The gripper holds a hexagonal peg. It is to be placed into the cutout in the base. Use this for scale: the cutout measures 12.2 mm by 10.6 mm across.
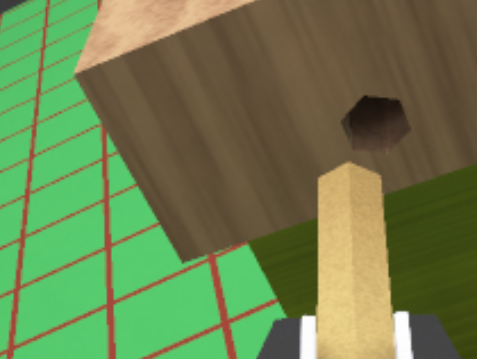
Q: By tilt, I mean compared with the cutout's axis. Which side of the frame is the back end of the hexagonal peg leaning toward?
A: Left
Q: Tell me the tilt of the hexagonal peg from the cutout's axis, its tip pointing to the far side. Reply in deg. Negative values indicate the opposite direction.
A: -3
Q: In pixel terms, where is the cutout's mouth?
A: (375, 125)
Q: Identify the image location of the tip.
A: (349, 188)
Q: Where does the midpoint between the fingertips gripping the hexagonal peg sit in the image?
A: (356, 357)
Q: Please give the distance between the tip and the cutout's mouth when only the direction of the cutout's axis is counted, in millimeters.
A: 15
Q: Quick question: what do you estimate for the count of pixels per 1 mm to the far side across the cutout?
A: 5.2
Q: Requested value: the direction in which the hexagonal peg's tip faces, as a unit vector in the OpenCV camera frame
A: [0.07, -0.61, 0.79]
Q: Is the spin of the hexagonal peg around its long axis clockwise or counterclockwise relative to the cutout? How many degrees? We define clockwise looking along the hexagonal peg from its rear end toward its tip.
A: 18 degrees clockwise
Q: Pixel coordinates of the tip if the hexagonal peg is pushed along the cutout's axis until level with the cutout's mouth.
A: (345, 143)
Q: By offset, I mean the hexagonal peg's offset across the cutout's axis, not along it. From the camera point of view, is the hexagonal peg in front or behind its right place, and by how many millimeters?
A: Behind, 3 mm
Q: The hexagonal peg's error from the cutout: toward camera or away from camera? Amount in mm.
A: Away from camera, 3 mm.
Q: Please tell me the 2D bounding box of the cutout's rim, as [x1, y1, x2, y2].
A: [341, 95, 409, 153]
